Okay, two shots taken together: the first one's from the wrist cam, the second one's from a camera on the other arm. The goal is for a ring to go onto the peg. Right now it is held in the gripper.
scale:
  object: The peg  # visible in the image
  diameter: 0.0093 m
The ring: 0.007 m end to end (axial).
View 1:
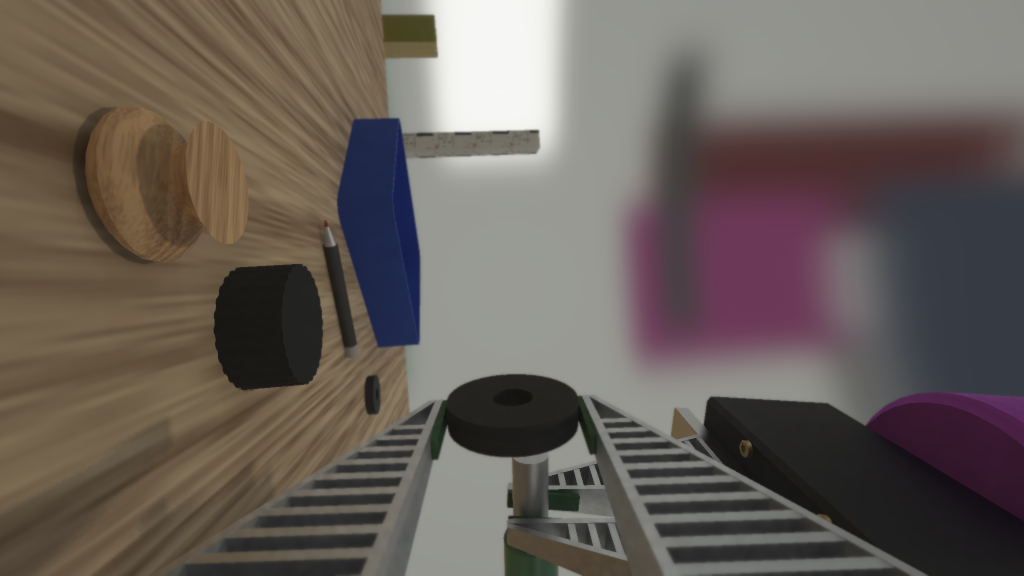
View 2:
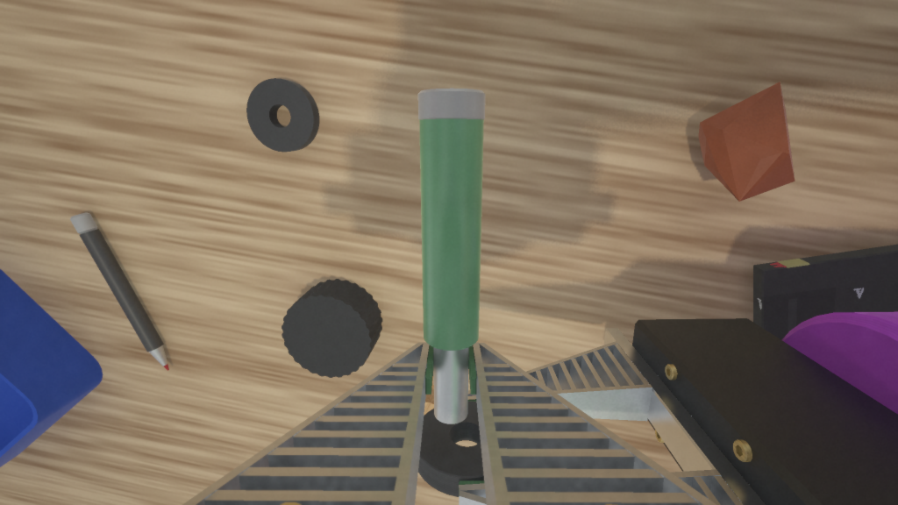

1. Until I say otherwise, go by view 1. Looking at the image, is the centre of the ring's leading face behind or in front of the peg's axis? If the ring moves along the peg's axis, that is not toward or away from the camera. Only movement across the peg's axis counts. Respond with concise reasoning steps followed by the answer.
View 1: leading end at (513, 423), peg at (530, 454)
View 2: leading end at (466, 433), peg at (450, 412)
Let g be the gap along the axis, d the offset away from view 1's camera, and s the offset to the right in view 1
s ≈ -4.1 mm
In view 1 it looks 6.9 mm out along the axis: 0.87 g + 0.49 d + 0.01 s = 6.9
In view 2 it looks 4.6 mm across the axis (right is positive): -1.0 d + 0.03 s = 4.6
Solving: g = 10.6 mm, d = -4.7 mm
=> In front
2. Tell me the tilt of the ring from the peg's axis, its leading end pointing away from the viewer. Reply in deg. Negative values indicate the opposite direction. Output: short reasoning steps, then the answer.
Leading end at (513, 423)
10 mm back along its center line: (511, 384)
If it were straight, that would be at (512, 384)
The difference has a component of 0.1 px toward the viewer
At about 1.57 px/mm, that's 0.1 / 1.57 = 0.1 mm
Its back end leans asin(0.1 / 10) = 1° that way, so its leading end points away from the viewer
=> 1
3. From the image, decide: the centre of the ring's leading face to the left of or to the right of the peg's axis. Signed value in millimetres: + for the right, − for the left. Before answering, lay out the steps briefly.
Leading end at (513, 423), peg at (530, 454)
Gap along the axis ≈ 10.7 mm
Pushed straight on, it lands at (513, 464)
Its miss has a component of 16.5 px to the left
Scale that way ≈ 3.99 px/mm
Offset = 16.5 / 3.99 = 4.1 mm
=> -4.1
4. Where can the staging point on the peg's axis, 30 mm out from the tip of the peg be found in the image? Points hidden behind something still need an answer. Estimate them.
(528, 340)
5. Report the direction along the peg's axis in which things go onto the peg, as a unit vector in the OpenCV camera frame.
[0.02, 0.99, 0.17]
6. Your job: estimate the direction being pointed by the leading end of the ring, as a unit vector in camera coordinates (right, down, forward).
[0.03, 0.98, 0.17]
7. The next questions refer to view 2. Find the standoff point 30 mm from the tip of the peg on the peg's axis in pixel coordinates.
(450, 497)
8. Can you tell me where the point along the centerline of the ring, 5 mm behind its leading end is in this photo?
(466, 447)
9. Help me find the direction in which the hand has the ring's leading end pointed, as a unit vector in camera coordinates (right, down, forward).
[0.00, -0.96, -0.29]
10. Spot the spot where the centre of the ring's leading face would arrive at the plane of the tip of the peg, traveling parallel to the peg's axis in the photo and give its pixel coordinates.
(467, 402)
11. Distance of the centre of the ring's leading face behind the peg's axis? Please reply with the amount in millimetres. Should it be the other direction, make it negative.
4.4
